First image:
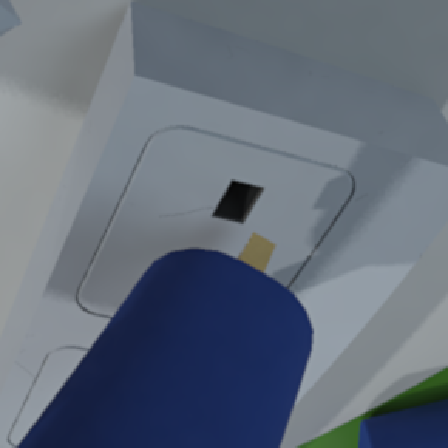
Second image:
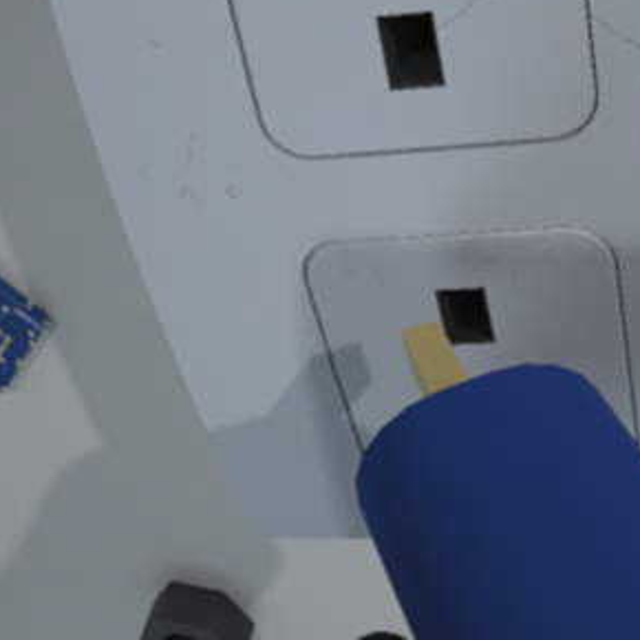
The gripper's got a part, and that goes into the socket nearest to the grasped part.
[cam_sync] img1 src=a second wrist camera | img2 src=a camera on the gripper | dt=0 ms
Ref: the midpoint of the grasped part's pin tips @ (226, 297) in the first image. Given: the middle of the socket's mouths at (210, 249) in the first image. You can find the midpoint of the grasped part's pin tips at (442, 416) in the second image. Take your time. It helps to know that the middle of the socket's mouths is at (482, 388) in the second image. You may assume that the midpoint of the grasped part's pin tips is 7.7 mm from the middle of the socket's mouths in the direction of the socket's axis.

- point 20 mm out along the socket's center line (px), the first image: (223, 343)
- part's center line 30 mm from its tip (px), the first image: (160, 423)
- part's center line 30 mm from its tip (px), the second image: (548, 614)
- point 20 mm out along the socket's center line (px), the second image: (462, 514)
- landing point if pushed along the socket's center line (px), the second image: (450, 372)
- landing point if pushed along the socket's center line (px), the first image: (221, 264)
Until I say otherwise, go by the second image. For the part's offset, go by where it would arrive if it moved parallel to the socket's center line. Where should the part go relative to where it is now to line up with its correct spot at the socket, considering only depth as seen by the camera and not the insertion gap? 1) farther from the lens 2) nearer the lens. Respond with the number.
1
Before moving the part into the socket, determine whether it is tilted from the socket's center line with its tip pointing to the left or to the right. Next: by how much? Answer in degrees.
left, 26 degrees
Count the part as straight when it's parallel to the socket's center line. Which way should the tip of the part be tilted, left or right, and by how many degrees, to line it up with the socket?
Right, 26 degrees
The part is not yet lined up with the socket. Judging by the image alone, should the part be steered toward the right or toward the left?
Toward the right
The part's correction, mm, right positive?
4.0 mm
